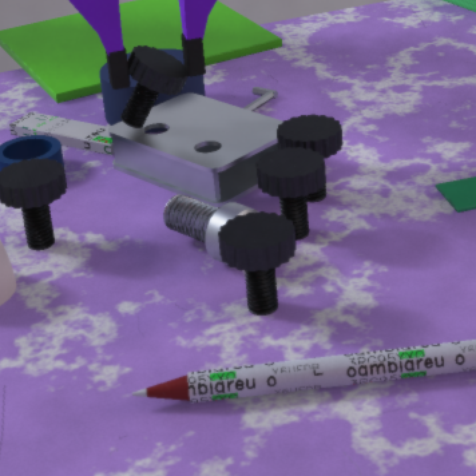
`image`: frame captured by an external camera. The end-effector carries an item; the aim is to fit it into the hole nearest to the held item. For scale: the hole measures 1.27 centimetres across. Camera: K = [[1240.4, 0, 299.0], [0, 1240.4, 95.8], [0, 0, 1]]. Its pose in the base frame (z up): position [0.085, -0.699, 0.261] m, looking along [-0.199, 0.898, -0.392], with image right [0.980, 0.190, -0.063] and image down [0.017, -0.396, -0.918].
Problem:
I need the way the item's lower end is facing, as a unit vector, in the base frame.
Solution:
[-0.49, -0.12, -0.86]
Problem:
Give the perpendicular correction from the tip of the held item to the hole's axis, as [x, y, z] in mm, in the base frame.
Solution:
[11.5, 1.3, 0.0]
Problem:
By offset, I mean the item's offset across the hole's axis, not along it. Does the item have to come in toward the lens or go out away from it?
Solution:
in
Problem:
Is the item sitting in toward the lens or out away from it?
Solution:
out
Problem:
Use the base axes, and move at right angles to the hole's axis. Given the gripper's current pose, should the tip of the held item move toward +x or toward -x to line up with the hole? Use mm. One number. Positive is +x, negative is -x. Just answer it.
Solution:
+11.5
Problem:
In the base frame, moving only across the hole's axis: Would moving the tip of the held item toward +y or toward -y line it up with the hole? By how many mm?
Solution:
1.3 mm +y
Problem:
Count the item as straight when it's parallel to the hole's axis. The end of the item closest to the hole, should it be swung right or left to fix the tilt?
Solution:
It should be swung right.
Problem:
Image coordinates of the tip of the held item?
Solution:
(131, 121)
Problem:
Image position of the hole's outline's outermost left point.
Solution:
(142, 130)
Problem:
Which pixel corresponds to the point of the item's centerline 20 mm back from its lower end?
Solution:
(148, 86)
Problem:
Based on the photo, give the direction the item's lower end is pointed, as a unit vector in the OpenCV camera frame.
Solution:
[-0.45, 0.83, 0.33]
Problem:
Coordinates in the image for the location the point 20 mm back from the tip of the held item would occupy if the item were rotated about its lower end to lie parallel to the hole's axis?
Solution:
(126, 83)
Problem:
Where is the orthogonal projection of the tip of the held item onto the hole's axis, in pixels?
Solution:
(155, 121)
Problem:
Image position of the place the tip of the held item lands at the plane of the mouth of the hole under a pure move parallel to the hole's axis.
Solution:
(132, 129)
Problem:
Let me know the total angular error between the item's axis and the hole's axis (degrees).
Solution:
30
